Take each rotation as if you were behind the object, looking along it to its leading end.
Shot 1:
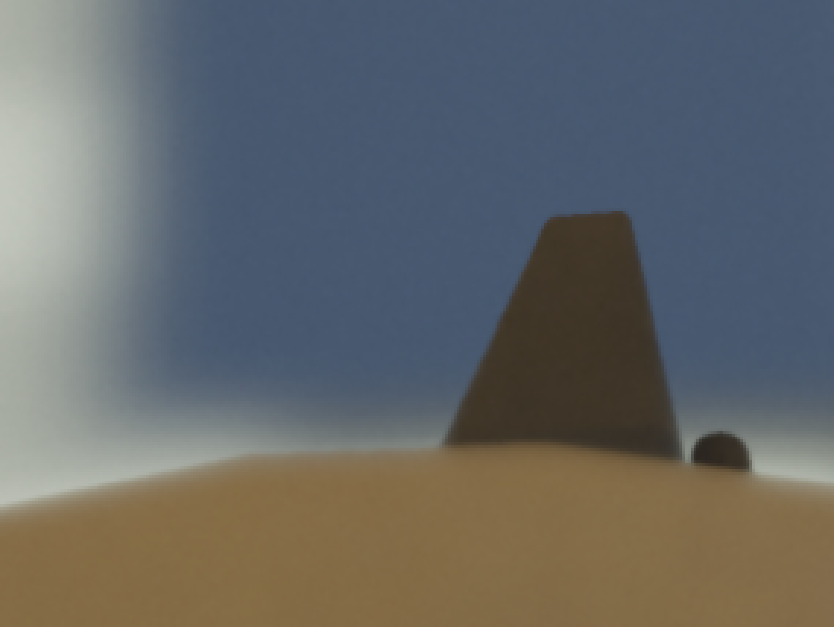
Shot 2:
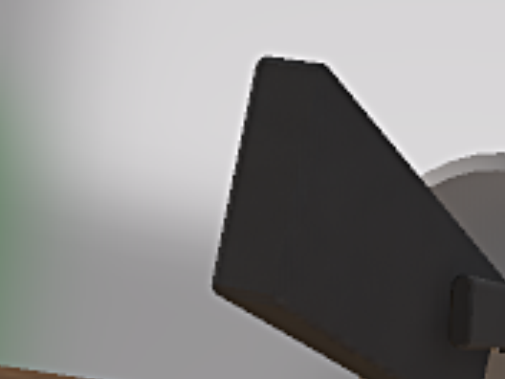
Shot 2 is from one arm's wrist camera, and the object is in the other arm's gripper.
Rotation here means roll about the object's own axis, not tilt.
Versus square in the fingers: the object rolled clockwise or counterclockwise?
counterclockwise
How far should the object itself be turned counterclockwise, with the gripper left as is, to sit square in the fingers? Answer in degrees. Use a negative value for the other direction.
-7
